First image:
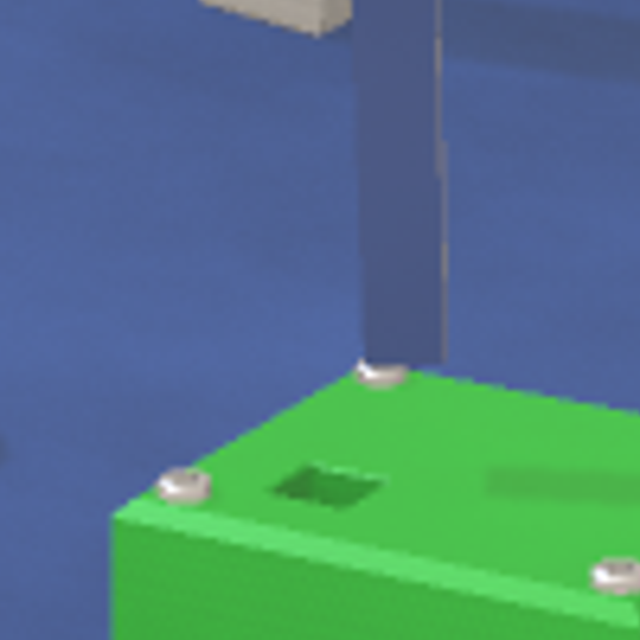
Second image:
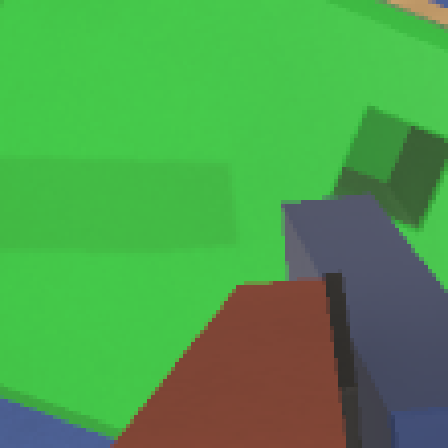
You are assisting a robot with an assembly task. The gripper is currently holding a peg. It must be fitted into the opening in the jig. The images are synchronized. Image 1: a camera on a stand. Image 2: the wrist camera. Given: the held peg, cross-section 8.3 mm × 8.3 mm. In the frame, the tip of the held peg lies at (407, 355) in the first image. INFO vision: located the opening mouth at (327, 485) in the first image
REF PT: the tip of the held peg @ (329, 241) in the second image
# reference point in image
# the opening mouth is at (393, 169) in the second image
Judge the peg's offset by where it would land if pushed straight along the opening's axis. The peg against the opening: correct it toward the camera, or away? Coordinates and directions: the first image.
toward the camera
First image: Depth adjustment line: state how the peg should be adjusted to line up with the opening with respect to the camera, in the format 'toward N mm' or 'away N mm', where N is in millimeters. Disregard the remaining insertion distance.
toward 3.6 mm
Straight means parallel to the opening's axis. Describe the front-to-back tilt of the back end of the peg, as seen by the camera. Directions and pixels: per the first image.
Leaning away from the camera
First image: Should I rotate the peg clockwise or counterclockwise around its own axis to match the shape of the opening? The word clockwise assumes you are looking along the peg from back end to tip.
Clockwise
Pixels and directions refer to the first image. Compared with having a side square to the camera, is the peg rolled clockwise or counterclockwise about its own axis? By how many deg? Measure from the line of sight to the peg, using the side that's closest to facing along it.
Unclear from this view: probably between 34° clockwise and 3° counterclockwise. A closer look or another angle would help.
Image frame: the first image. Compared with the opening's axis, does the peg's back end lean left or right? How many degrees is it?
3° left
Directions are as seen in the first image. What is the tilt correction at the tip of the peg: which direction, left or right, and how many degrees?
Left, 3°
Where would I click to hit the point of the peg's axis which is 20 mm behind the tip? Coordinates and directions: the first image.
(400, 167)
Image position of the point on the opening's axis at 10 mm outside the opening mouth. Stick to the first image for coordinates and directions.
(328, 394)
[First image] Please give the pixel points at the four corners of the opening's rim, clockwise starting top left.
(265, 491), (311, 464), (389, 479), (344, 507)
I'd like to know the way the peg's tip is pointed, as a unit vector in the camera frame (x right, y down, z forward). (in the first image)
[0.09, 0.92, 0.37]
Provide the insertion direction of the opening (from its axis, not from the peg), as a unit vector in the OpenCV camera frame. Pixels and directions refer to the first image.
[0.04, 0.91, 0.41]
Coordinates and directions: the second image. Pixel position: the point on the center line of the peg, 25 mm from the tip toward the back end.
(369, 311)
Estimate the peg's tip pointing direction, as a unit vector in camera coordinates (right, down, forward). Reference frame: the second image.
[-0.13, -0.32, 0.94]
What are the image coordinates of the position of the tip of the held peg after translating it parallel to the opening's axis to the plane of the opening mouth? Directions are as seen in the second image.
(318, 215)
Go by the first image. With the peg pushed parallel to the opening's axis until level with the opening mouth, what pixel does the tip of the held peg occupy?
(405, 473)
